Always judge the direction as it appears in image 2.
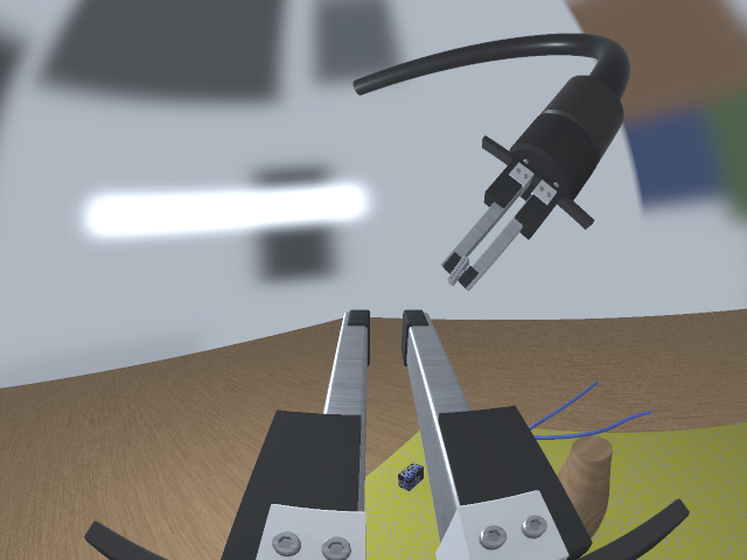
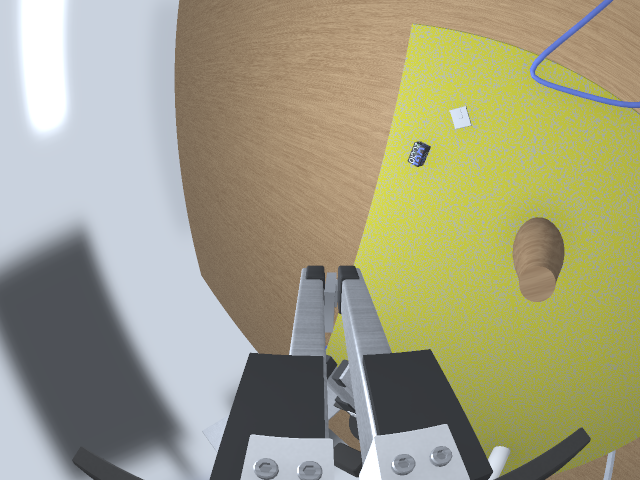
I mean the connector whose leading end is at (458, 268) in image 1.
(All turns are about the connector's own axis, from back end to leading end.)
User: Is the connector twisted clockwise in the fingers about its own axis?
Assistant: Yes

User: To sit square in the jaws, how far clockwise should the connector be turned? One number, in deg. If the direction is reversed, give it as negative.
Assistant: -6
